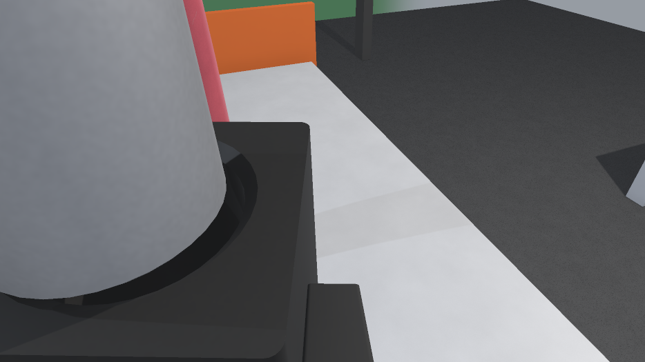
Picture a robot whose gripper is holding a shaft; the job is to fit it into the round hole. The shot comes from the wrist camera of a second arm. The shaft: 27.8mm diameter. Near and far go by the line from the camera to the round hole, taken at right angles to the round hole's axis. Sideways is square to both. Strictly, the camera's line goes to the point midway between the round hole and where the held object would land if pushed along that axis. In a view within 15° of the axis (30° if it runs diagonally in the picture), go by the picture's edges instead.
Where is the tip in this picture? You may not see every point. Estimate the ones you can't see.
(116, 213)

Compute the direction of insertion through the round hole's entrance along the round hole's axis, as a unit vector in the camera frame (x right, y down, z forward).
[0.01, 0.78, 0.63]

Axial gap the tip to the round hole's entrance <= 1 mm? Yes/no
yes

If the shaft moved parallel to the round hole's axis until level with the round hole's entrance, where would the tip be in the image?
(118, 217)

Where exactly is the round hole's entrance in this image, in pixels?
(133, 201)

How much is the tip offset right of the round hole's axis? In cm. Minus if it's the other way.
-0.24

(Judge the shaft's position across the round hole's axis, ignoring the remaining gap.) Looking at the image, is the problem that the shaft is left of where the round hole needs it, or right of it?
It's left of it.

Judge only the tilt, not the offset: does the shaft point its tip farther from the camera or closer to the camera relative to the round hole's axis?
closer

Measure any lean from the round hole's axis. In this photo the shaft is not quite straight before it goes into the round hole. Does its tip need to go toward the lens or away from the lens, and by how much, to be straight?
Away from the lens, 2°

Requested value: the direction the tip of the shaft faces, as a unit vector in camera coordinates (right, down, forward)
[0.03, 0.80, 0.60]

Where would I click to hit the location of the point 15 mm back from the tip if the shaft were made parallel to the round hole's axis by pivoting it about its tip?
(64, 107)

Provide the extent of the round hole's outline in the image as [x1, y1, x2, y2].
[5, 141, 242, 293]

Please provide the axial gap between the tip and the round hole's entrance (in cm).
0.07

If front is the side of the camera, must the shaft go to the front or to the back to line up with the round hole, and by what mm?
To the back, 2.0 mm.

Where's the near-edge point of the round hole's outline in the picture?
(168, 272)

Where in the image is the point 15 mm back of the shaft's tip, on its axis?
(64, 105)
